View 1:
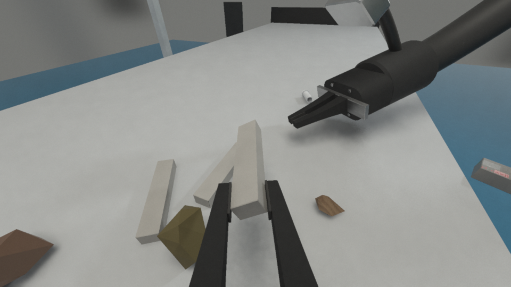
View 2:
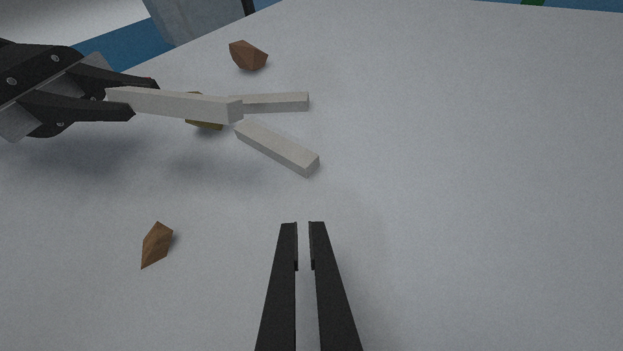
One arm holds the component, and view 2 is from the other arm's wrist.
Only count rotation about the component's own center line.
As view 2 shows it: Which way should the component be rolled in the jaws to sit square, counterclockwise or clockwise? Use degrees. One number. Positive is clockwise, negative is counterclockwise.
-25

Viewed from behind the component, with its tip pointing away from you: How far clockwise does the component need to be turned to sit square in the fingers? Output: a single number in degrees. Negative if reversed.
25

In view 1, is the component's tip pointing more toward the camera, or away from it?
away

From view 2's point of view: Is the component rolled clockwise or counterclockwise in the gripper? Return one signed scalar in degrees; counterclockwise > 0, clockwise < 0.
-25

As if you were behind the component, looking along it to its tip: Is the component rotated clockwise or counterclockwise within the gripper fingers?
counterclockwise
